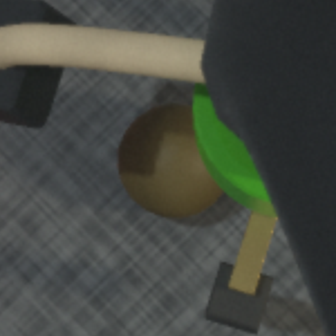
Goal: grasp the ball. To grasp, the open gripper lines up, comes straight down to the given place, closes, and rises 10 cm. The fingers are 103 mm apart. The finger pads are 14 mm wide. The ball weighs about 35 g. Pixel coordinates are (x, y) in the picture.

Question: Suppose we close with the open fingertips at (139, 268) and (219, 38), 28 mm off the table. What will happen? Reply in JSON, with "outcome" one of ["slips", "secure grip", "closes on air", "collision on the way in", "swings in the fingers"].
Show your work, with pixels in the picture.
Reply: Way in: clear.
The fingers overlap it by 20 mm from their tips.
Width at the pads: 46 mm
Once gripped, the pads press on it about 10° from head-on.
Weight: about 35 g
Center of mass: (175, 160), 1 mm horizontally from the middle of where it's gripped
The pads can hold that.
Answer: {"outcome": "secure grip"}
